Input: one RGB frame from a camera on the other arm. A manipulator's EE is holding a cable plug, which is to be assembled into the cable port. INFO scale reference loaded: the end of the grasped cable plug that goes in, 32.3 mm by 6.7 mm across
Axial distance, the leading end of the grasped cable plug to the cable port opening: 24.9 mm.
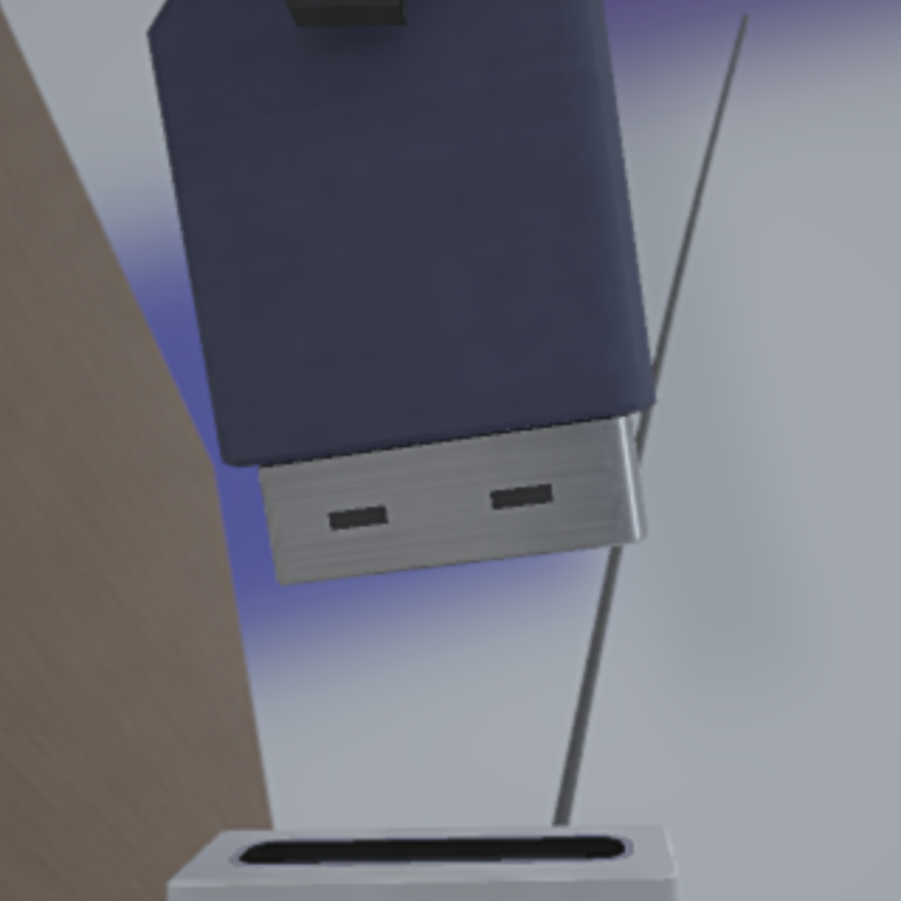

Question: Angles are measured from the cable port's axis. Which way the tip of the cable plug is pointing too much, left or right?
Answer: It points too much to the right.

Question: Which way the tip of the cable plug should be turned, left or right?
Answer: It should be turned to the left.

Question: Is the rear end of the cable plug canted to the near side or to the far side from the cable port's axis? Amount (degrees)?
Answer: Near side, 2.4 degrees

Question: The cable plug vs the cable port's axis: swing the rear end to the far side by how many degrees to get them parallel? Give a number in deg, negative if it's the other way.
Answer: +2.4

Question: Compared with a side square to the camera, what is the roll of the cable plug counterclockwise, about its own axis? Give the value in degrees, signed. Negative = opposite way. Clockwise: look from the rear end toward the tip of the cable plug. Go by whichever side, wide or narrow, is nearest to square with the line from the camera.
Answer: -19.1

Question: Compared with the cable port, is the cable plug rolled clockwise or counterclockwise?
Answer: Clockwise

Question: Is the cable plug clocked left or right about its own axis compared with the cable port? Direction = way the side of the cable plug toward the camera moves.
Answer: Left
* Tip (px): (460, 561)
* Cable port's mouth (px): (434, 850)
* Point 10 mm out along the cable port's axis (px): (433, 735)
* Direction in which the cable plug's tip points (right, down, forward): [0.14, 0.98, 0.11]
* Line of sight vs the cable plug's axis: 84.9 degrees
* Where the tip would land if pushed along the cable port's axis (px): (464, 849)
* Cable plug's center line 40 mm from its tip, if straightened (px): (453, 81)
